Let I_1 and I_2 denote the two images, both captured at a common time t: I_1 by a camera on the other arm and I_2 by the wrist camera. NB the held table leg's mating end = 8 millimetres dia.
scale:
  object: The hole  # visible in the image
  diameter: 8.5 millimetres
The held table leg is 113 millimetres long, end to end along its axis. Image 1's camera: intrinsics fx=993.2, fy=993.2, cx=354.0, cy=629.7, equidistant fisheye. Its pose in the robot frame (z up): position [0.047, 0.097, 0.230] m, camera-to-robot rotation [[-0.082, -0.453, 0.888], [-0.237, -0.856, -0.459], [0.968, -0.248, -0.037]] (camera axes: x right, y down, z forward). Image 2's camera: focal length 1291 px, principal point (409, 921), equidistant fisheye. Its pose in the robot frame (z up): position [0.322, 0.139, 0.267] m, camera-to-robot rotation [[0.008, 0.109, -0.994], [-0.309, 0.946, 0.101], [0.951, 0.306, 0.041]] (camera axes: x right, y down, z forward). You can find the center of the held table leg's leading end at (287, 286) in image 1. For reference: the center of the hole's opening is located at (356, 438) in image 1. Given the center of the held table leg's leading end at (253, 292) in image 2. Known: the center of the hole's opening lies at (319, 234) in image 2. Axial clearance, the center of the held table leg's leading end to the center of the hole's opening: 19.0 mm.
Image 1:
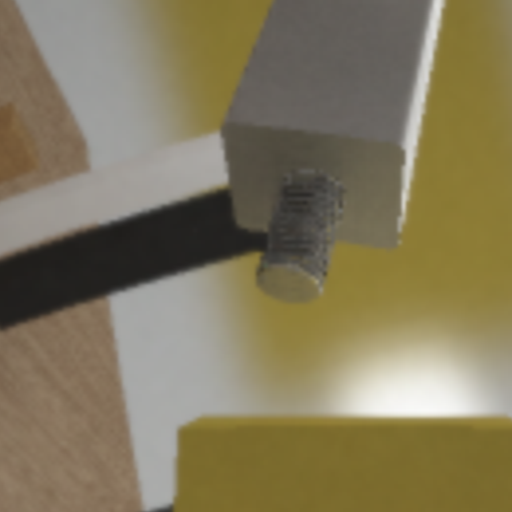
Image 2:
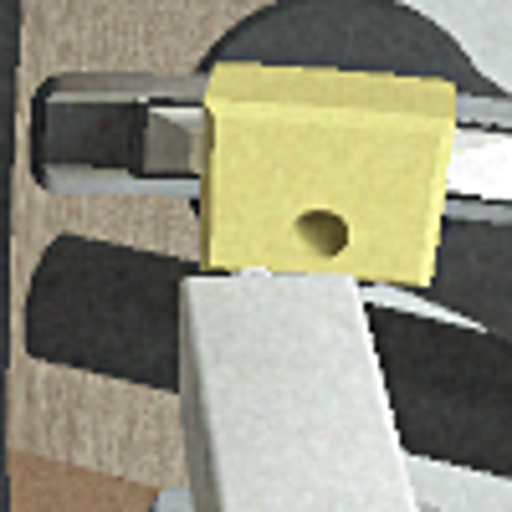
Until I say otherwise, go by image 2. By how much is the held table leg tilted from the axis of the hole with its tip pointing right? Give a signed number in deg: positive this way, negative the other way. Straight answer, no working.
-10

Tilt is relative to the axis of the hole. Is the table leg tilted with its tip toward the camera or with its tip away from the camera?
It's tilted 4° with its tip away from the camera.

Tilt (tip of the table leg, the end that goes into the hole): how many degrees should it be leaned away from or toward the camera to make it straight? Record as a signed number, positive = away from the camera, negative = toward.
-4°
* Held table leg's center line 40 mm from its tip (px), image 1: (354, 47)
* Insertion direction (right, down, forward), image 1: [0.00, 0.99, -0.17]
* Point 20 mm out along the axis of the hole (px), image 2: (310, 306)
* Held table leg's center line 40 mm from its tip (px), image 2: (289, 469)
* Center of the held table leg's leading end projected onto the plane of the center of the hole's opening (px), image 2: (265, 225)
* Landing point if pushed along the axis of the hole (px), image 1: (283, 442)

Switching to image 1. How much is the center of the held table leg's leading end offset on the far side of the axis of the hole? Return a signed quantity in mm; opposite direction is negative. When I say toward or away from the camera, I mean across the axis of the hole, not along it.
1

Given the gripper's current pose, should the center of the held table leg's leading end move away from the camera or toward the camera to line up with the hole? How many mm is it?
Toward, 1 mm

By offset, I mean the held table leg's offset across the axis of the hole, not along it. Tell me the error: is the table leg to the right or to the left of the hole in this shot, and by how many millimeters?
To the left, 8 millimeters

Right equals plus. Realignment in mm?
8 mm

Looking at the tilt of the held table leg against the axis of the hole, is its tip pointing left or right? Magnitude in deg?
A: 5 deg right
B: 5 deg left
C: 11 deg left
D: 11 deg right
C

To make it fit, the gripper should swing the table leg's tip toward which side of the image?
Right
